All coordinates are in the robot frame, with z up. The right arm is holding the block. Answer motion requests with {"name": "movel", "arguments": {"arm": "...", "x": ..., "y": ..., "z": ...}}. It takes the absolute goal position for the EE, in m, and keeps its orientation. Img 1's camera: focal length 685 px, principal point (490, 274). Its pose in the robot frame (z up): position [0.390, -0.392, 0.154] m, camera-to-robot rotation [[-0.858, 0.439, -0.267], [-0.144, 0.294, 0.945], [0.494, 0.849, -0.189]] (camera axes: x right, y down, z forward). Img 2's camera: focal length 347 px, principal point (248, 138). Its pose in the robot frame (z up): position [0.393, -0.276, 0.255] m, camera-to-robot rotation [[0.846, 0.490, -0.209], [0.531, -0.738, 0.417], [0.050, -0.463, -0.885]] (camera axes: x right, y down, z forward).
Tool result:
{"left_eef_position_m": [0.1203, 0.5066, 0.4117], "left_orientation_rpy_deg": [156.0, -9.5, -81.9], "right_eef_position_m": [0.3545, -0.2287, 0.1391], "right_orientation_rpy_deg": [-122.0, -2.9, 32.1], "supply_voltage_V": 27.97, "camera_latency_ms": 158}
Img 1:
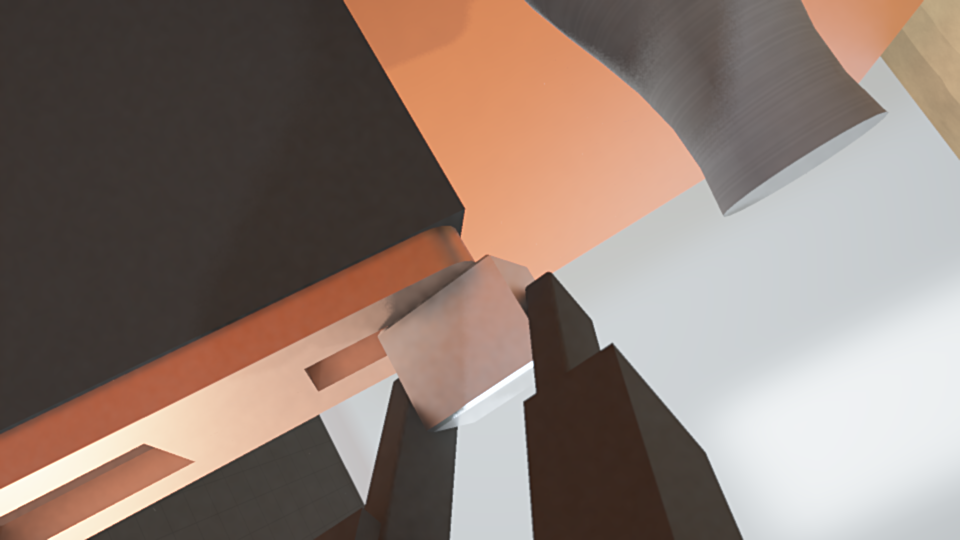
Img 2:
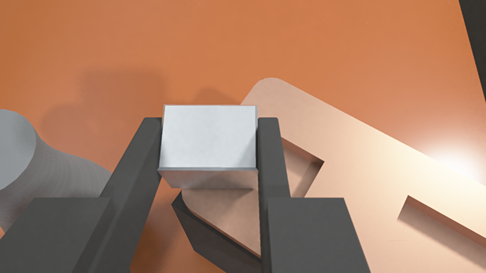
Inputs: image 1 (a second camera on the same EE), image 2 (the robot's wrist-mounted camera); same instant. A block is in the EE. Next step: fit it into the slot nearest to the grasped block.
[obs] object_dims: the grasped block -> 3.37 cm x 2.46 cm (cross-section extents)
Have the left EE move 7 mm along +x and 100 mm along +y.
{"name": "movel", "arguments": {"arm": "left", "x": 0.1273, "y": 0.6066, "z": 0.4117}}

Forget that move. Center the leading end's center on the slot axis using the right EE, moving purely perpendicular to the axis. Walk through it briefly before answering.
Now at [0.3545, -0.2287, 0.1391]
Move by [0.0214, 0.0110, 0.0009]
x: 0.3545 + 0.0214 = 0.3759
y: -0.2287 + 0.0110 = -0.2177
z: 0.1391 + 0.0009 = 0.1400
Final answer: {"name": "movel", "arguments": {"arm": "right", "x": 0.3759, "y": -0.2177, "z": 0.1400}}
